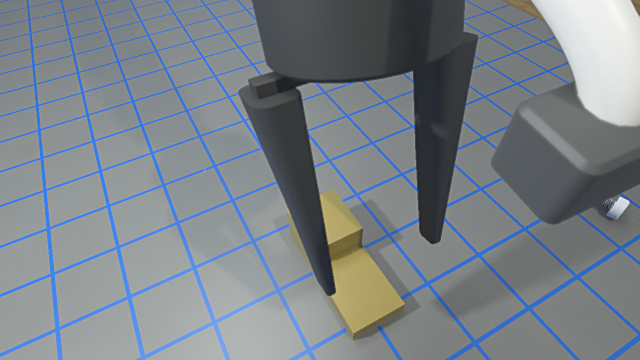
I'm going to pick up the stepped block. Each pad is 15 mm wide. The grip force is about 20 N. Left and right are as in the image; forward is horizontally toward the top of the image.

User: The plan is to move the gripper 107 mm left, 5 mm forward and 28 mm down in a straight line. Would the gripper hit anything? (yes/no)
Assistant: no
